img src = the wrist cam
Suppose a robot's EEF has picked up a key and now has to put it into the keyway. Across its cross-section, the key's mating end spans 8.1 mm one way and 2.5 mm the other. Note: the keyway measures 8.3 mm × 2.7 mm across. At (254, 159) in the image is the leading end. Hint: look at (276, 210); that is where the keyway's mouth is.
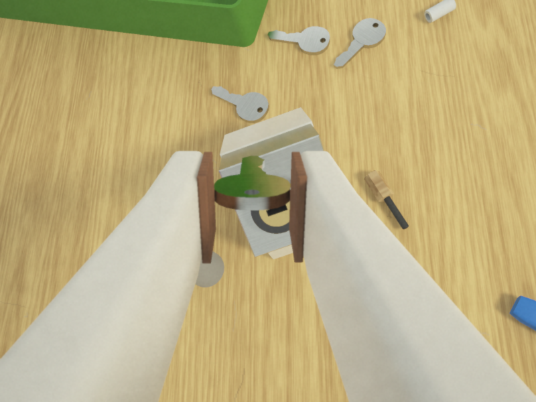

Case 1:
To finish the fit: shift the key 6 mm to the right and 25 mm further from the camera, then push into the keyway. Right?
Not yet. Turn the key 20.0 degrees anticlockwise, as seen from its tail end. Then make that move, and guide it straight in.
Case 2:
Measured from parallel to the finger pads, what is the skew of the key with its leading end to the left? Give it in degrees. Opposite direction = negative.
-1.1
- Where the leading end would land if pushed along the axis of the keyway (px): (253, 151)
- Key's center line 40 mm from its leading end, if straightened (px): (256, 196)
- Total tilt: 1.7 degrees
